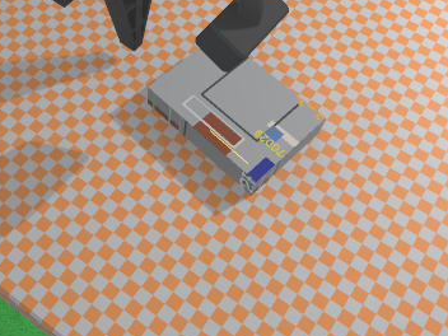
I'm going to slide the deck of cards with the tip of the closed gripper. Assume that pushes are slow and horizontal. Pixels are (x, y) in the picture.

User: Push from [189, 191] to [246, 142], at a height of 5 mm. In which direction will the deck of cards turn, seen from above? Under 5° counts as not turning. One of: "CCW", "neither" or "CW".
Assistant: CCW
